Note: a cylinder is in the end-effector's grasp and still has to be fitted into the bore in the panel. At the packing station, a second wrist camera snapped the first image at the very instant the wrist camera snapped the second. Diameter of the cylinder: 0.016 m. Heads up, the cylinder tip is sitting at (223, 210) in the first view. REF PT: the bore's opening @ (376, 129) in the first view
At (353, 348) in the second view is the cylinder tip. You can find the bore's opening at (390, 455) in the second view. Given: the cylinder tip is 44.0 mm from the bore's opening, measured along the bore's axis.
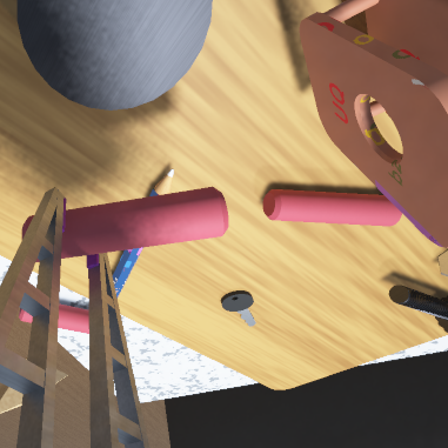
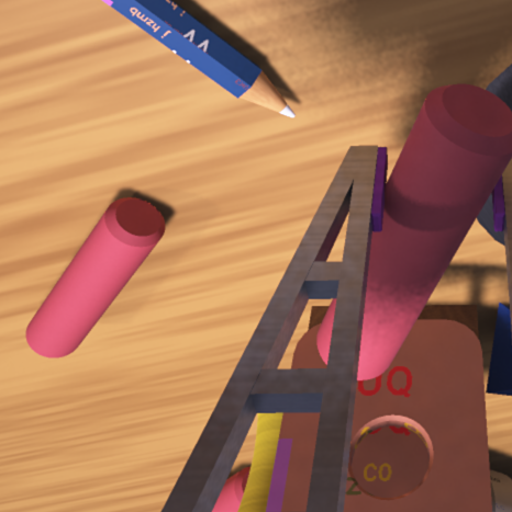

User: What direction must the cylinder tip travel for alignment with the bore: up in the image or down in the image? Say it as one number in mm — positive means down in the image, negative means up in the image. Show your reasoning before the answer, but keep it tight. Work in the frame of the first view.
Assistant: Tip at (223, 210), bore at (376, 129)
Gap along the axis ≈ 44.0 mm
Pushed straight in, it lands at (380, 148)
Its miss has a component of 19.0 px down in the image
Scale that way ≈ 3.8 px/mm
Offset = 19.0 / 3.8 = 5.0 mm
So: -5.0

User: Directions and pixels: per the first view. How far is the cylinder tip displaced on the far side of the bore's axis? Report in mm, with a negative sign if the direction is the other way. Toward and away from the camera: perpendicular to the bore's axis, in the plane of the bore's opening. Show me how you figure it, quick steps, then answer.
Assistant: The first view: tip at (223, 210), bore at (376, 129)
The second view: tip at (353, 348), bore at (390, 455)
Let g be the gap along the axis, d the offset away from the first view's camera, and s the offset downward in the first view
s ≈ 5.0 mm
In the first view it looks 43.0 mm out along the axis: 0.95 g + 0.32 d - 0.01 s = 43.0
In the second view it looks -6.6 mm across the axis (right is positive): -0.64 d - 0.77 s = -6.6
Solving: g = 43.9 mm, d = 4.3 mm
So: 4.3

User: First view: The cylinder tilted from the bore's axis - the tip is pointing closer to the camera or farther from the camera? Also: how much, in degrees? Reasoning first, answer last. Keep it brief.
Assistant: If it were straight, the cylinder would be seen about 93° from end-on
It's seen about 78° from end-on
Its tail end leans 93 - 78 = 15° closer to the camera, so its tip points farther from the camera
So: 15° farther
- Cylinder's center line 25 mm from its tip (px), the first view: (144, 222)
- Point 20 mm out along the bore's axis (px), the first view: (297, 162)
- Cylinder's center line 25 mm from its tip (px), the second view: (393, 272)
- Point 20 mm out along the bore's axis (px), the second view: (388, 410)
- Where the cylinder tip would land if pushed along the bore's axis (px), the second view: (362, 457)

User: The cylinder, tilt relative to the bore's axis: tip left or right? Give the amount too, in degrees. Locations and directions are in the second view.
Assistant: 19° left

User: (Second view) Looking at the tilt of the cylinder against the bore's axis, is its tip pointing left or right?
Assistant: Left
